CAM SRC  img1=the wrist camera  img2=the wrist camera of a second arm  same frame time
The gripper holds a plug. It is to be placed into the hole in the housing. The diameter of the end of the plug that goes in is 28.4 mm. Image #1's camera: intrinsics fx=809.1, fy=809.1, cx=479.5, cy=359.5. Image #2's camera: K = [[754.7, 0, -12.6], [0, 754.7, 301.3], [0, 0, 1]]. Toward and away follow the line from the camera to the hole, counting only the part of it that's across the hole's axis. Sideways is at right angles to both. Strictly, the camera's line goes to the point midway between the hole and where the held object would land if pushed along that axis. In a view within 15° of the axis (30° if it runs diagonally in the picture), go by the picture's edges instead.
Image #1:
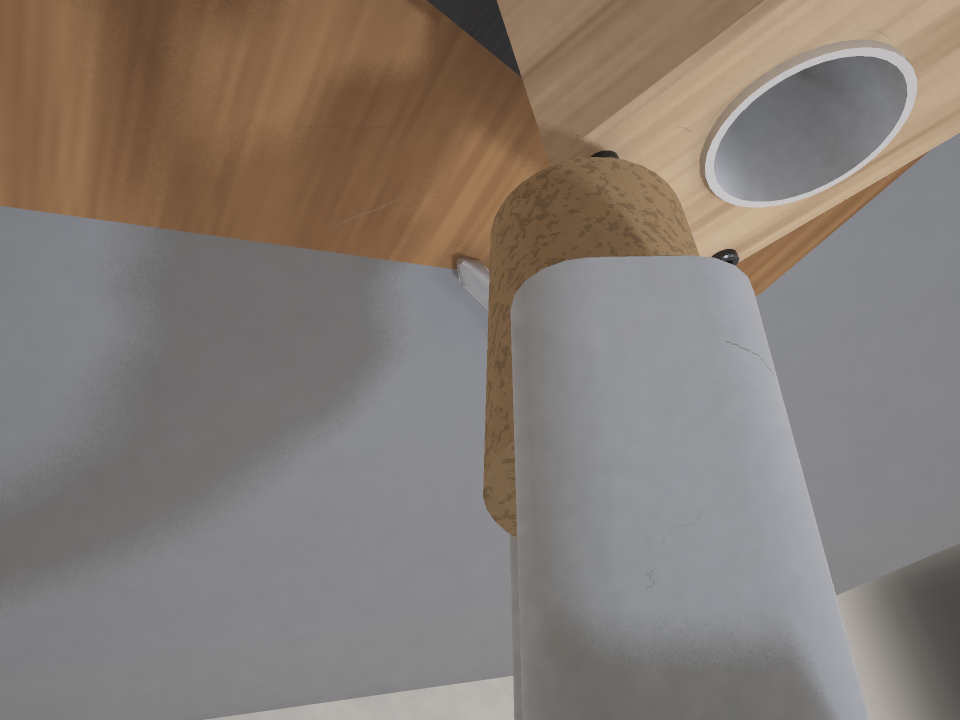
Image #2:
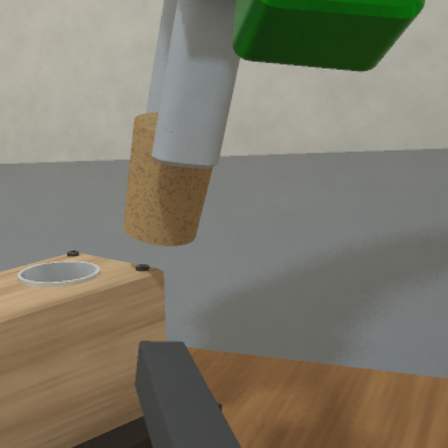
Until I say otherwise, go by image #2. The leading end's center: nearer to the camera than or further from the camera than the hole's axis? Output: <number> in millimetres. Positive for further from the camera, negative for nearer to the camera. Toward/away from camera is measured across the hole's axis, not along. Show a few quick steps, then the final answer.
Image #2: leading end at [159, 231], hole at [58, 271]
Image #1: leading end at [586, 238], hole at [808, 136]
Let g be the gap along the axis, d the offset away from image #2's camera, and s the offset to the right in image #2
s ≈ 38.6 mm
In image #2 it looks 12.0 mm out along the axis: 0.97 g + 0.25 d - 0.02 s = 12.0
In image #1 it looks -30.2 mm across the axis (right is positive): -0.59 d - 0.8 s = -30.2
Solving: g = 13.5 mm, d = -1.2 mm
Answer: -1.2

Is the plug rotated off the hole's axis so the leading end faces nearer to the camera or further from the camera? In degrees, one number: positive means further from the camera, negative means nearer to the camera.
11

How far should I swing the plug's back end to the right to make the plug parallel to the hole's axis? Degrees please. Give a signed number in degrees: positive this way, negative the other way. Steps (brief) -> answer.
Leading end at [159, 231]
20 mm back along its center line: [168, 179]
If it were straight, that would be at [157, 177]
The difference has a component of 10.0 px to the right
At about 2.83 px/mm, that's 10.0 / 2.83 = 3.5 mm
Its back end leans asin(3.5 / 20) = 10° that way, so its leading end points to the left
Answer: -10
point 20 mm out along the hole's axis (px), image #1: [864, 237]
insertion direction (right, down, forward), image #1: [-0.20, -0.85, 0.49]
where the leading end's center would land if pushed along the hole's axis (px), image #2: [160, 266]
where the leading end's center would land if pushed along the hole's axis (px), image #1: [562, 167]
